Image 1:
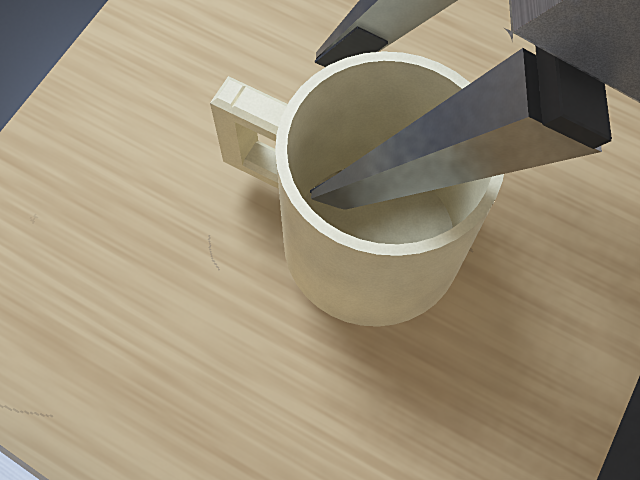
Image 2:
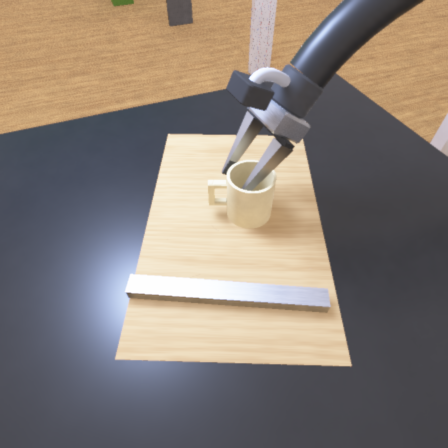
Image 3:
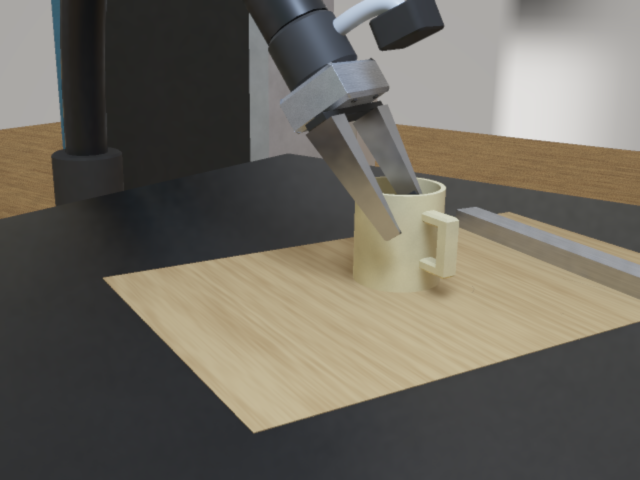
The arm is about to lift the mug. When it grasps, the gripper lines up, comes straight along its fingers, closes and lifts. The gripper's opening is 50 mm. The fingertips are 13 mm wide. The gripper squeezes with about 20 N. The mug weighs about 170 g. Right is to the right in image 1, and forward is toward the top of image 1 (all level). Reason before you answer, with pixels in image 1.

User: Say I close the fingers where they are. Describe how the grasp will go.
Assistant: Open fingertips: (326, 195) and (329, 69)
Their height above the table: 49 mm
Way in: clear.
The fingers overlap it by 37 mm from their tips.
Width at the pads: 14 mm
Once gripped, the pads press on it about 20° from head-on.
Weight: about 170 g
Center of mass: (363, 199)
The pads can hold that.
Answer: It's held firmly, and lifts cleanly.
